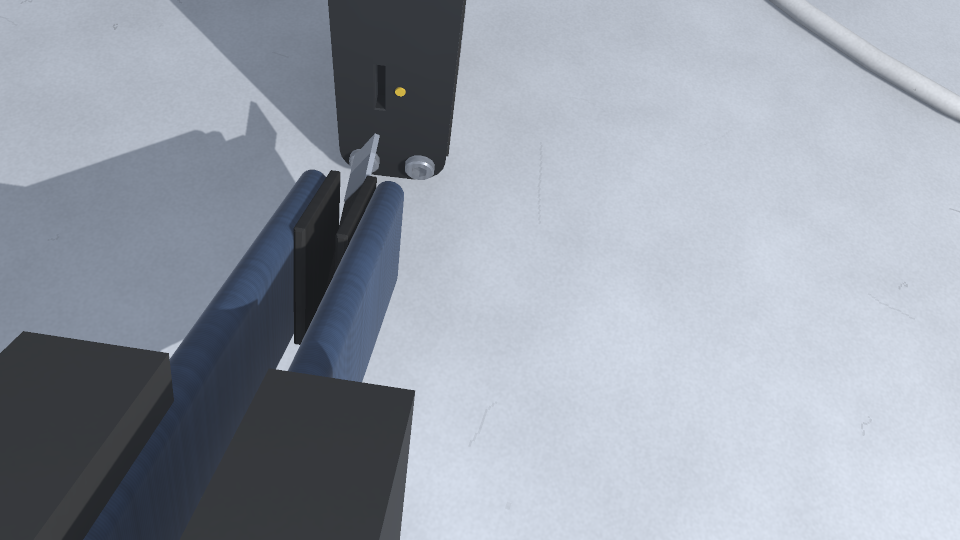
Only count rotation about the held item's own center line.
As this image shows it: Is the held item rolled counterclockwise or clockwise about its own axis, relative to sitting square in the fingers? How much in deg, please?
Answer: 26.8° clockwise
